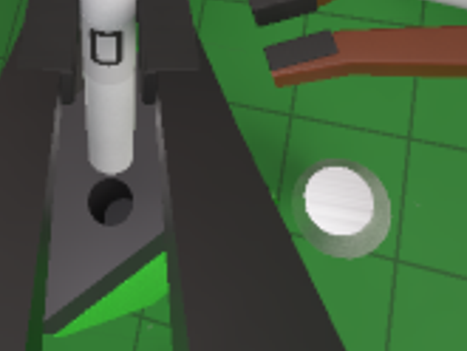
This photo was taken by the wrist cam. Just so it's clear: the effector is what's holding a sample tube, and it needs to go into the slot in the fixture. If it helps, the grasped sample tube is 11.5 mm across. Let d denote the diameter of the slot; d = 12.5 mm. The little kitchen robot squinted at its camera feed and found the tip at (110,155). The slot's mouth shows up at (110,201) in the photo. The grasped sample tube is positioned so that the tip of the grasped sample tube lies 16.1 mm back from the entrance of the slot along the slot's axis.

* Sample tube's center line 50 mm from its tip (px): (108,24)
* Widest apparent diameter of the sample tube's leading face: 40 px
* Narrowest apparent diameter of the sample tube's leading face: 35 px
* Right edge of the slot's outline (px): (133,201)
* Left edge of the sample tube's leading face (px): (90,155)
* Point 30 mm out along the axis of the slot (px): (94,180)
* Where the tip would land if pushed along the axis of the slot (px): (118,168)
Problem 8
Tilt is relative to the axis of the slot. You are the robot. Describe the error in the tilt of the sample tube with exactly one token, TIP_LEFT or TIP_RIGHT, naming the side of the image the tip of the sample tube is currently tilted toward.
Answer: TIP_LEFT
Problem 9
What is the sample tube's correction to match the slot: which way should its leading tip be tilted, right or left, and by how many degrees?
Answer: Right, 7 degrees
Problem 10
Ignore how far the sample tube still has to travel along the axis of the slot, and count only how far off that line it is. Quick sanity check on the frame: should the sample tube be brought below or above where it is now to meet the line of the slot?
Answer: Below
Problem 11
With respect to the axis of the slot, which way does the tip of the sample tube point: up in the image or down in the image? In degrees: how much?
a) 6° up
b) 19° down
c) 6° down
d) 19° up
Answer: b
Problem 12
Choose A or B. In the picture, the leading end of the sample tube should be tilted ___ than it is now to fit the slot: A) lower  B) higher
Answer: B
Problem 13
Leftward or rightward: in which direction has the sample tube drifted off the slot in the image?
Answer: Rightward
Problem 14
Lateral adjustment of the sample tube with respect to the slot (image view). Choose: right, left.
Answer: Left
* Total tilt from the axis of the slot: 21°
